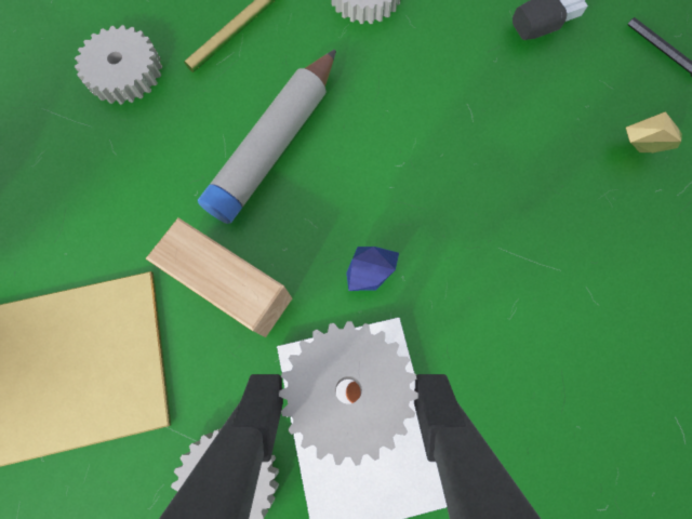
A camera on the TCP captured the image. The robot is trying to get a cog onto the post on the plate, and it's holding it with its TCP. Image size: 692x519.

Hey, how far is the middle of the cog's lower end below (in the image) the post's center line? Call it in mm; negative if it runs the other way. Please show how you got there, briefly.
Leading end at (348, 392), post at (356, 392)
Gap along the axis ≈ 8.4 mm
Pushed straight on, it lands at (348, 391)
Its miss has a component of 0.9 px toward the top of the picture
Scale that way ≈ 3.07 px/mm
Offset = 0.9 / 3.07 = 0.3 mm
=> -0.3
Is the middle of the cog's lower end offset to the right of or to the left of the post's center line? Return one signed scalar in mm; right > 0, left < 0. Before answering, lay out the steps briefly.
Leading end at (348, 392), post at (356, 392)
Gap along the axis ≈ 8.4 mm
Pushed straight on, it lands at (348, 391)
Its miss has a component of 8.1 px left
Scale that way ≈ 2.94 px/mm
Offset = 8.1 / 2.94 = 2.8 mm
=> -2.8
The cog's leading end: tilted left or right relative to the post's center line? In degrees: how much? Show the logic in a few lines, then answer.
Leading end at (348, 392)
10 mm back along its center line: (348, 389)
If it were straight, that would be at (348, 393)
The difference has a component of 0.2 px right
At about 3.33 px/mm, that's 0.2 / 3.33 = 0.1 mm
Its back end leans asin(0.1 / 10) = 1° that way, so its leading end points left
=> 1° left
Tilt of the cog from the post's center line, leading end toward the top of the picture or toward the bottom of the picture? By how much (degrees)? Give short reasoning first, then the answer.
Leading end at (348, 392)
10 mm back along its center line: (348, 389)
If it were straight, that would be at (348, 393)
The difference has a component of 3.1 px toward the top of the picture
At about 3.48 px/mm, that's 3.1 / 3.48 = 0.9 mm
Its back end leans asin(0.9 / 10) = 5° that way, so its leading end points toward the bottom of the picture
=> 5° down
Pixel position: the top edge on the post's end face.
(356, 382)
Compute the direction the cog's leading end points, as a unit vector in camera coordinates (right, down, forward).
[0.00, 0.35, 0.94]
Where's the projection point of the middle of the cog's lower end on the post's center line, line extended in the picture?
(357, 393)
